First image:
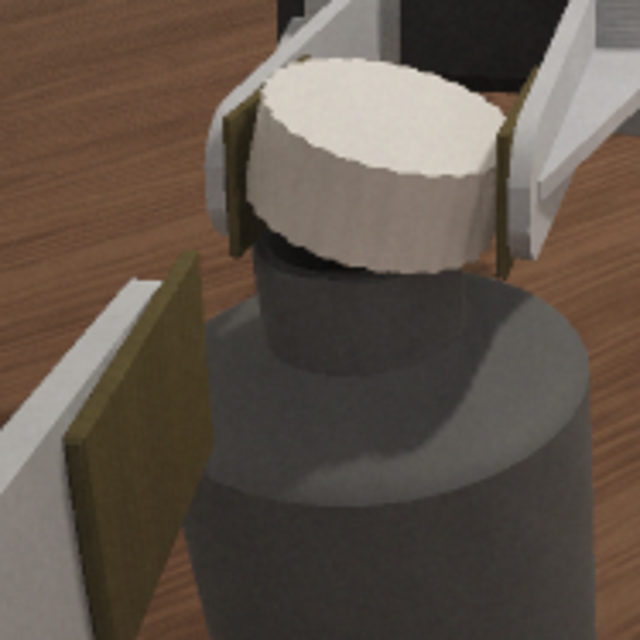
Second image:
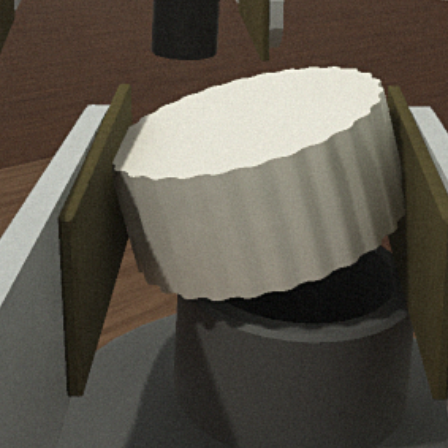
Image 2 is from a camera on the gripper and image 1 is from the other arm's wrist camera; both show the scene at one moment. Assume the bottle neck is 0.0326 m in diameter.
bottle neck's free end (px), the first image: (354, 232)
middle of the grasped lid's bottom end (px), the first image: (370, 205)
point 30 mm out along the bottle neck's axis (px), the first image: (334, 48)
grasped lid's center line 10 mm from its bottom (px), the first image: (384, 146)
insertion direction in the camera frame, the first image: [0.06, 0.94, 0.33]
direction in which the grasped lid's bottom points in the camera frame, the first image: [-0.24, 0.91, 0.35]
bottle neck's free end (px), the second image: (297, 269)
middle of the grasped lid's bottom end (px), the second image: (271, 220)
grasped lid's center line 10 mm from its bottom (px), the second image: (254, 153)
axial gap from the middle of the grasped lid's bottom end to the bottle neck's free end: 5.8 mm
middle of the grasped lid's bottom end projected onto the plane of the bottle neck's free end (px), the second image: (269, 260)
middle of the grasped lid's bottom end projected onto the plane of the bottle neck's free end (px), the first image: (374, 239)
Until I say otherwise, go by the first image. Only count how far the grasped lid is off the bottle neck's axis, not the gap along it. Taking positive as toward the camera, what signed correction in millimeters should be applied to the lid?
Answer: -3.4 mm
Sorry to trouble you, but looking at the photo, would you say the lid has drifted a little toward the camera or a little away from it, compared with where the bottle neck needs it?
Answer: toward
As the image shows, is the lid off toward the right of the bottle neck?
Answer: Yes
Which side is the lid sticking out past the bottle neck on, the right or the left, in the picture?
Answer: right
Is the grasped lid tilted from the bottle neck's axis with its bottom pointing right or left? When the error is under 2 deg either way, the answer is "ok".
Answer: left
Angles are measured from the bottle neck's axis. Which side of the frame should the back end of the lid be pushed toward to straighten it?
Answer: Left
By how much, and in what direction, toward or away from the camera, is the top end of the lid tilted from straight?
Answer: 4.4° toward the camera
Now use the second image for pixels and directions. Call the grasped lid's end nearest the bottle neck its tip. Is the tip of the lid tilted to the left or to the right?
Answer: The tip is tilted to the right.
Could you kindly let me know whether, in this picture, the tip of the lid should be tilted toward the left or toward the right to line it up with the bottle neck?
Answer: The tip should be tilted toward the left.
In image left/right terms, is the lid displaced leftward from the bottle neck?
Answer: Yes
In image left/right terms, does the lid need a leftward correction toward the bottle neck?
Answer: No
